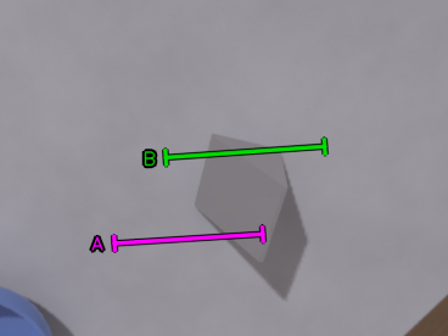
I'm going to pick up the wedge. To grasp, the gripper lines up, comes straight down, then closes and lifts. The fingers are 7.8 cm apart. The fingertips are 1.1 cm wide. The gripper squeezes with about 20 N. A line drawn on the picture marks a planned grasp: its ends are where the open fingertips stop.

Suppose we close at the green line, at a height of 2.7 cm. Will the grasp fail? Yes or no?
Yes
